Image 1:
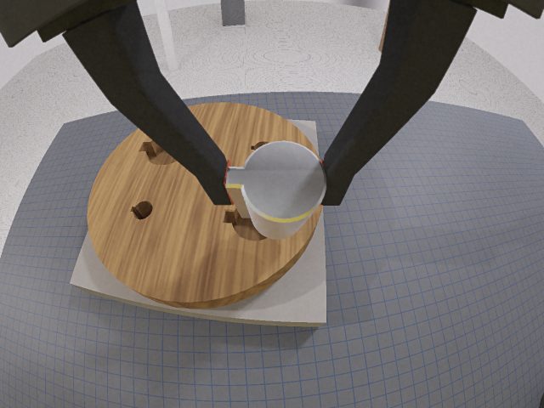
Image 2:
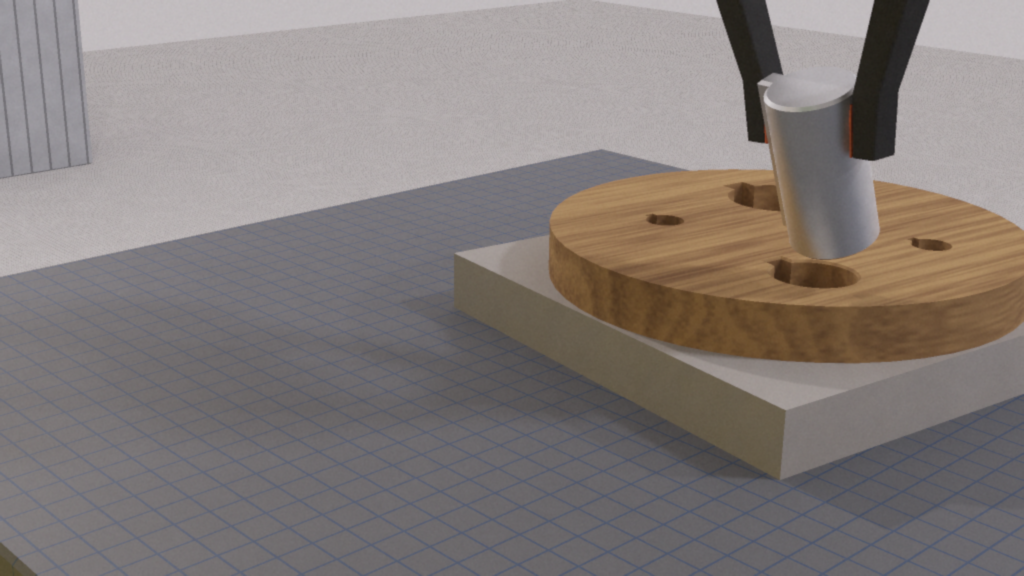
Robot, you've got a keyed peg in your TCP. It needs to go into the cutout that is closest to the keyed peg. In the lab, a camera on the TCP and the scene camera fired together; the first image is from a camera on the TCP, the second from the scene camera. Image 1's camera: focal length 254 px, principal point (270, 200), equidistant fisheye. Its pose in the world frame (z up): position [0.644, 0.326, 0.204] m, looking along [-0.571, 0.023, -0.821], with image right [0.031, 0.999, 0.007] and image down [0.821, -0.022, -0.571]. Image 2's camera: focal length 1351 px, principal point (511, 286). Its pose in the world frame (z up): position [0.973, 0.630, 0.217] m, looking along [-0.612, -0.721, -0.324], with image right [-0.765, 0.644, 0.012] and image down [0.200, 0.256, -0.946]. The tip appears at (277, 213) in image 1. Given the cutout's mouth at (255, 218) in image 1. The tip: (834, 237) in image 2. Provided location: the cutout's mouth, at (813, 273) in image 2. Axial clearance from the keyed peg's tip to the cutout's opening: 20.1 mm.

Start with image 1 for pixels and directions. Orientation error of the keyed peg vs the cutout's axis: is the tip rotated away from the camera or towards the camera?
away
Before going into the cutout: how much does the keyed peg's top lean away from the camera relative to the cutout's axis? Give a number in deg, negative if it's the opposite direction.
-20
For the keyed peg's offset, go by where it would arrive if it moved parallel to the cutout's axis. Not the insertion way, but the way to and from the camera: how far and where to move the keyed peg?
8.5 mm farther from the camera
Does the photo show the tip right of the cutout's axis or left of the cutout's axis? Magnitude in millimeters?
right, 14.6 mm
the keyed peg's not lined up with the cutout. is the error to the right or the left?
to the right
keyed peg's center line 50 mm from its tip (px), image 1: (282, 189)
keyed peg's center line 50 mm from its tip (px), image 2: (815, 120)
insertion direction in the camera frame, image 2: [-0.01, 0.95, 0.32]
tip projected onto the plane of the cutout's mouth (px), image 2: (829, 287)
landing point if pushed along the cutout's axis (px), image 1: (276, 228)
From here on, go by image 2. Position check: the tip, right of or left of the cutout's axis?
right
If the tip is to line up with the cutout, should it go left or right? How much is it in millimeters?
left, 6.6 mm
